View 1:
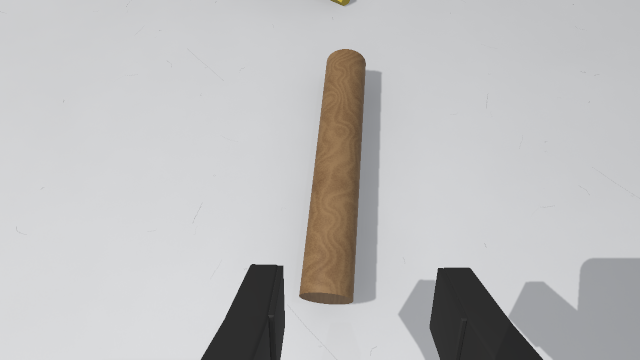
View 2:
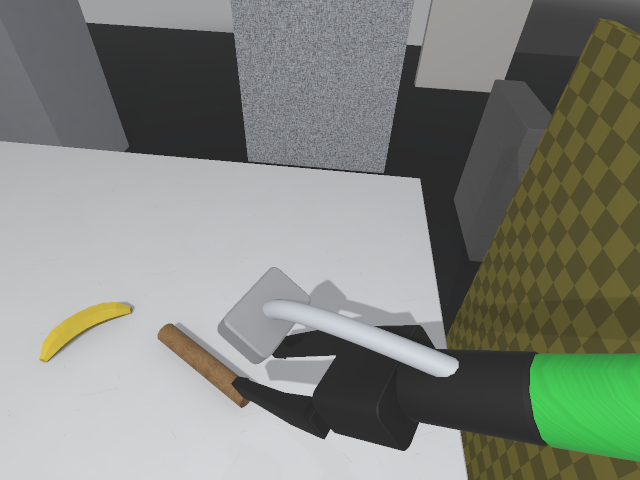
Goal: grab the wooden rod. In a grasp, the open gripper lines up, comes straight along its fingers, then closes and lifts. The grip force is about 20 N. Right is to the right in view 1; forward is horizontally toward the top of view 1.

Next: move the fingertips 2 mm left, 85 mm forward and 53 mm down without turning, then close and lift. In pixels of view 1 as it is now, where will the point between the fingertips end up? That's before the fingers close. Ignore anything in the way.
(337, 144)

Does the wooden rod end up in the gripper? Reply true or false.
false
